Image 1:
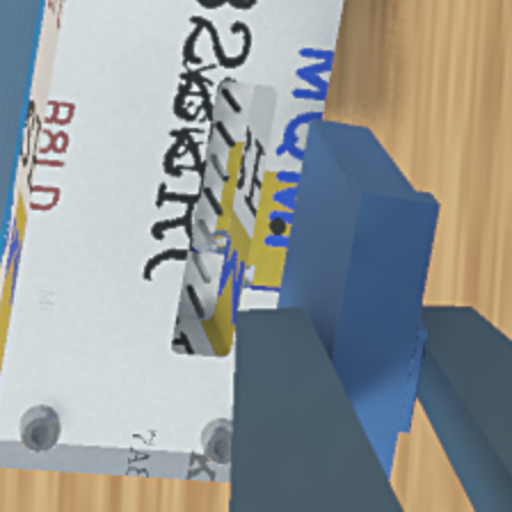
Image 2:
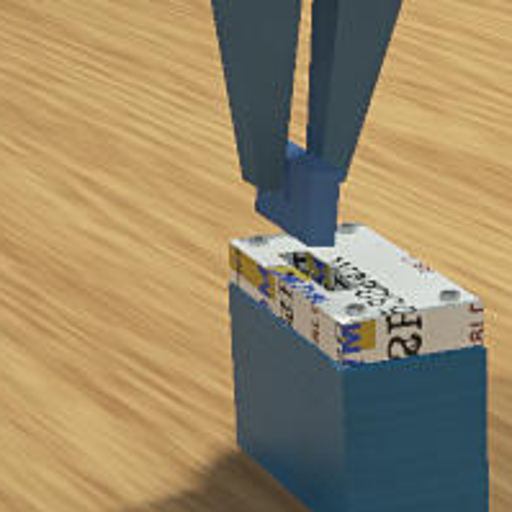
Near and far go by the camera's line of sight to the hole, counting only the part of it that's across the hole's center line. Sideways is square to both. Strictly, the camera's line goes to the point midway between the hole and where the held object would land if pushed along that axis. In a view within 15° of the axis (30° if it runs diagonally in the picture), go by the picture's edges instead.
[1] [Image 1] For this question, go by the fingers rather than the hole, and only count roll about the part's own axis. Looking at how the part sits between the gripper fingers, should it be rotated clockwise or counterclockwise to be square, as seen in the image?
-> Counterclockwise
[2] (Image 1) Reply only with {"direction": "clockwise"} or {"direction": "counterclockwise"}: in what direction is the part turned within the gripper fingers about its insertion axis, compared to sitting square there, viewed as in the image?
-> {"direction": "clockwise"}
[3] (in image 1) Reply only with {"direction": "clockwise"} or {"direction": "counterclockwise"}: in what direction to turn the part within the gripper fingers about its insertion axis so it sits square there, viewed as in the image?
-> {"direction": "counterclockwise"}
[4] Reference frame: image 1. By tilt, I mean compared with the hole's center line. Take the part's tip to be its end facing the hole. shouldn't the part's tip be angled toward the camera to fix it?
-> yes
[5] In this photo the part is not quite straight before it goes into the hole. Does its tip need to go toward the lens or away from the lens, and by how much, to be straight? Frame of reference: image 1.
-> Toward the lens, 5°
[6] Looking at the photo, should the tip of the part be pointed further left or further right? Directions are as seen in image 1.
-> It should be pointed further left.
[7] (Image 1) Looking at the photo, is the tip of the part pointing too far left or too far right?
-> It's pointing too far right.
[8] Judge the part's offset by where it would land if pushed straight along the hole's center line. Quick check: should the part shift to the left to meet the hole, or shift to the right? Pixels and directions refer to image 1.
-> It should shift to the left.
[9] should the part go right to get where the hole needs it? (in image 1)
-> no
